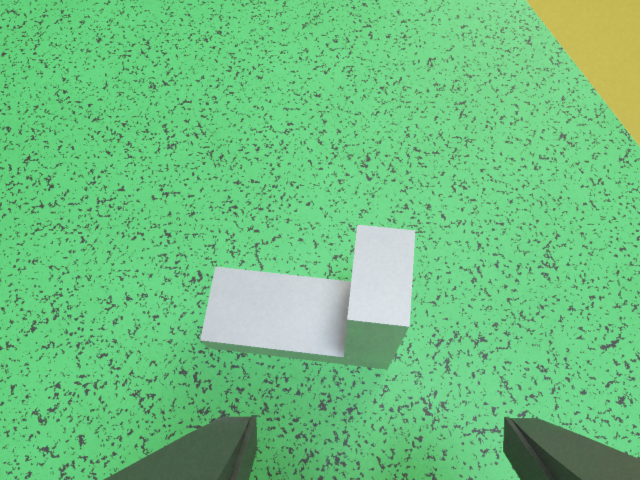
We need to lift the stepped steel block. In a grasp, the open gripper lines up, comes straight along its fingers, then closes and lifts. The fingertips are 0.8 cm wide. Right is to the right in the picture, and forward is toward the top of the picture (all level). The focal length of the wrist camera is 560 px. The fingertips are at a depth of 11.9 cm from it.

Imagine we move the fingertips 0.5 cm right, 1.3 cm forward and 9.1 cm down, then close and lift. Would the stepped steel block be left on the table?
Yes.

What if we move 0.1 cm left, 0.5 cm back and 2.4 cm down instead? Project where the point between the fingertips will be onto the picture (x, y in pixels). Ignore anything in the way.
(367, 462)

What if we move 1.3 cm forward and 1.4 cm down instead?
(372, 381)
